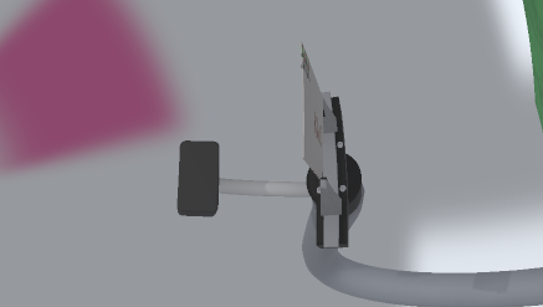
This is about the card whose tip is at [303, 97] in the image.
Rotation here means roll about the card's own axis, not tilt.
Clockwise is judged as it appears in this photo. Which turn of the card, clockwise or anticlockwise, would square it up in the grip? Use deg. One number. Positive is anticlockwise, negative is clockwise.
5
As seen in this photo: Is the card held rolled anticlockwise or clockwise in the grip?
Clockwise
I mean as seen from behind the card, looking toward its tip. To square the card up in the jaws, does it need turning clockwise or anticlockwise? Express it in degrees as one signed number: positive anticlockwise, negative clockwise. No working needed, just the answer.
-5
